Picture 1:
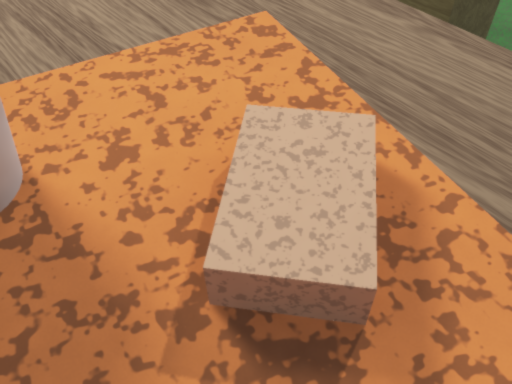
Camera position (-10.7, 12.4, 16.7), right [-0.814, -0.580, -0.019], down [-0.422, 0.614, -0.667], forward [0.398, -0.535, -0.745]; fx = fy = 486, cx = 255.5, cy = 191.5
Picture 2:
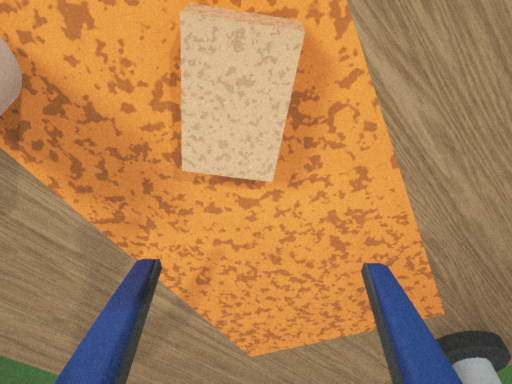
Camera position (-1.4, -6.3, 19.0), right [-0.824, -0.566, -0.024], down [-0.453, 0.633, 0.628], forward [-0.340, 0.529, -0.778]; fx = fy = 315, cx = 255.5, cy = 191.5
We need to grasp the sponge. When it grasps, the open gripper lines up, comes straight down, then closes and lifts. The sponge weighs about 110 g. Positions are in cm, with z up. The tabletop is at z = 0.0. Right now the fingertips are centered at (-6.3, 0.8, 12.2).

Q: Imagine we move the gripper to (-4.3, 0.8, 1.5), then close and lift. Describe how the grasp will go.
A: It's held firmly, and lifts cleanly.
